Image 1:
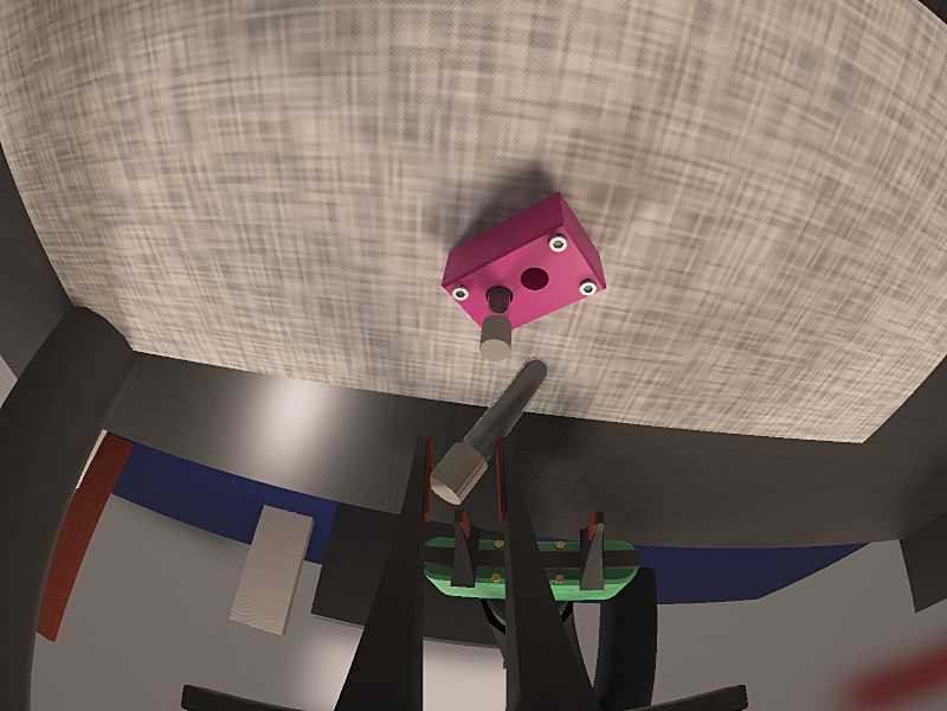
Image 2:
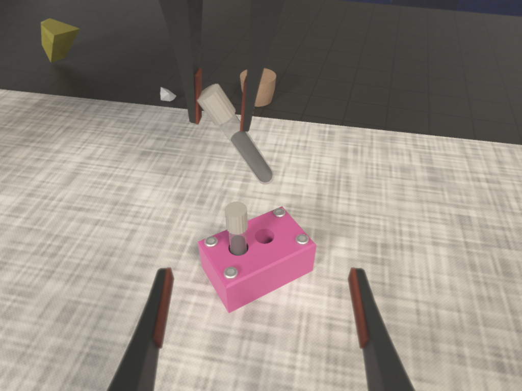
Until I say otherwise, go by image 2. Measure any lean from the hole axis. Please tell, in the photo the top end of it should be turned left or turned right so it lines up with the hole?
right

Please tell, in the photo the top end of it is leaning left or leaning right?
left

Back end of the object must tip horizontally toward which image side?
Right

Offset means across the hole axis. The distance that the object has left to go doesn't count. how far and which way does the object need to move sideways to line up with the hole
2.1 mm left

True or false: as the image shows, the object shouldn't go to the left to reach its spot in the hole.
False

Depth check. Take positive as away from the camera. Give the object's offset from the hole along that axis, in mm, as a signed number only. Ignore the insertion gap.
-1.1
